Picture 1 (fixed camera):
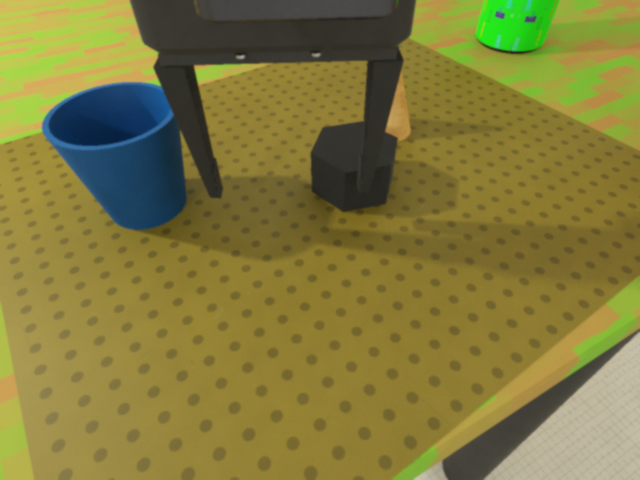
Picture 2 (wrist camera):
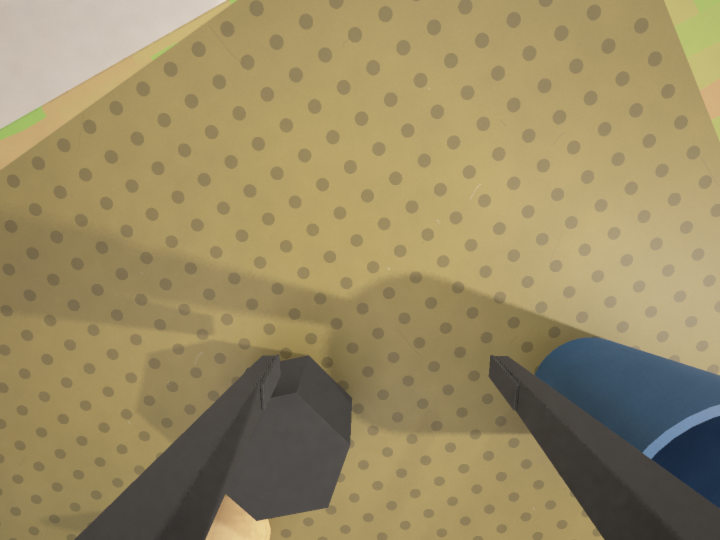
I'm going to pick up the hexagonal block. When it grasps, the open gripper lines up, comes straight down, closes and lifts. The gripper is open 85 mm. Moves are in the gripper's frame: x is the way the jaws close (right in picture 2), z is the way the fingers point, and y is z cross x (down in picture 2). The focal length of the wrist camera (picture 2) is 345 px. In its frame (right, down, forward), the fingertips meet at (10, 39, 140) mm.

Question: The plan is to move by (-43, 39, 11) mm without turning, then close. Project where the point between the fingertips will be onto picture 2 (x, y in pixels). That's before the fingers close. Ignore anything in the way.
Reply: (288, 433)

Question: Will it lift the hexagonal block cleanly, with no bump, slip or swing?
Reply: Yes

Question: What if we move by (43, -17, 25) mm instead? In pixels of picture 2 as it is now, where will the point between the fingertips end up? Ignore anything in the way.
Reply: (473, 307)
